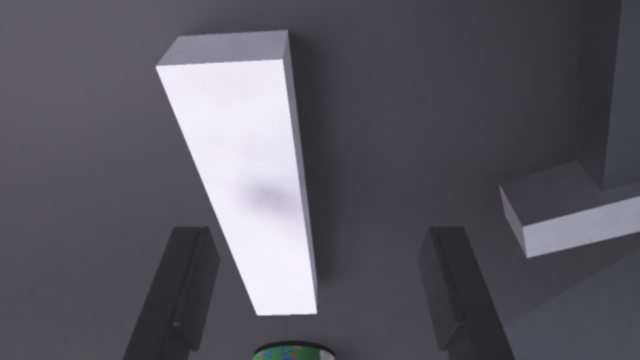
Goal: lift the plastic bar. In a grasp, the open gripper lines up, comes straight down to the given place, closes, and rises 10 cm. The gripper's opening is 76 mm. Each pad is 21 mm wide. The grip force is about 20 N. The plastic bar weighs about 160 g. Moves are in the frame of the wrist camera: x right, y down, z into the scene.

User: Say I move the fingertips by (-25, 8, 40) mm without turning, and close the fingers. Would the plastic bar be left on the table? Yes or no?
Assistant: Yes

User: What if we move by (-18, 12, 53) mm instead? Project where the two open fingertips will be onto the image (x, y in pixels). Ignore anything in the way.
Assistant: (212, 248) and (357, 247)

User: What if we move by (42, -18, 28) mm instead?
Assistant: (327, 191) and (496, 190)

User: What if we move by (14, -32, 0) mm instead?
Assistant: (253, 157) and (460, 157)

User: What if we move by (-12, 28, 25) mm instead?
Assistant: (204, 296) and (377, 296)

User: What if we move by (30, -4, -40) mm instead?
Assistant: (284, 256) and (587, 256)

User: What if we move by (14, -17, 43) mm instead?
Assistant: (271, 193) and (424, 192)

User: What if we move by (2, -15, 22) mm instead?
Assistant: (236, 198) and (412, 198)
